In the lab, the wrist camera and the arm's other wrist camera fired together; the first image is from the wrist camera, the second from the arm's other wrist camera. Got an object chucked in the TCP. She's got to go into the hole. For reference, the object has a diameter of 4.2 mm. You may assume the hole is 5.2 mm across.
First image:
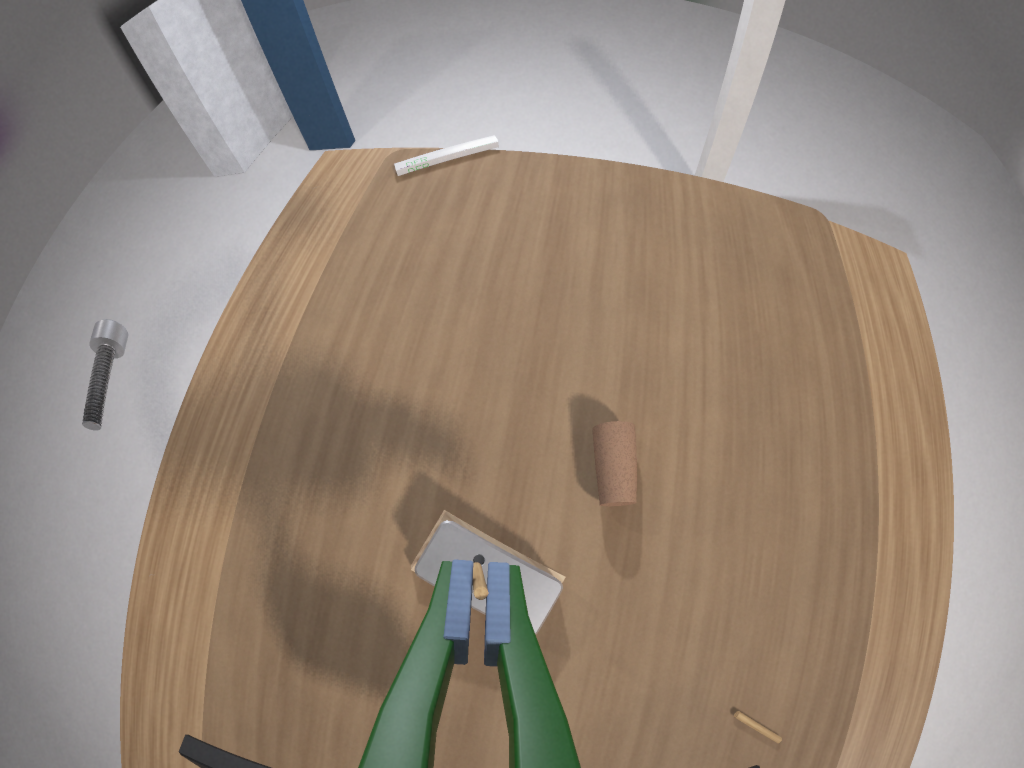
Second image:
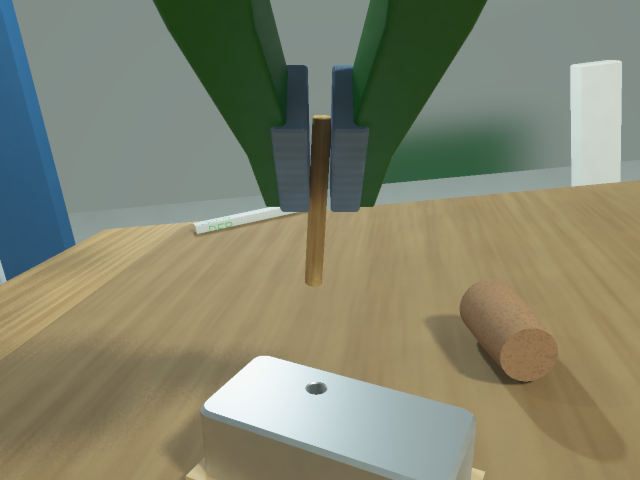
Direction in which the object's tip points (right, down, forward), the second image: [-0.05, 0.91, 0.41]
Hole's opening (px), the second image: (316, 388)
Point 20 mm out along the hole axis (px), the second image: (315, 319)
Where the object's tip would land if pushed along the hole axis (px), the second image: (314, 388)
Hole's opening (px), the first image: (478, 560)
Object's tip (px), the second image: (313, 282)
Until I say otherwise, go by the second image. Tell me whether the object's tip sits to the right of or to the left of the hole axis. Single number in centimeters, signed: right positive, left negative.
-0.05
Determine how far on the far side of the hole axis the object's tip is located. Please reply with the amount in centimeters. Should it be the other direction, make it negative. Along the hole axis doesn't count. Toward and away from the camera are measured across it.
-0.02
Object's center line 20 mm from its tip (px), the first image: (478, 578)
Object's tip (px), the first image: (476, 567)
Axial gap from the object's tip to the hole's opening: 2.99 cm
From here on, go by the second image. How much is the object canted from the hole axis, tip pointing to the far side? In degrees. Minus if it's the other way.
5
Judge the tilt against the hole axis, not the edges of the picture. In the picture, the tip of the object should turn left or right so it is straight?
right
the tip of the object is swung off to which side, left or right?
left
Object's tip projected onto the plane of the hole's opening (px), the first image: (477, 560)
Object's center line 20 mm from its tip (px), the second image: (317, 205)
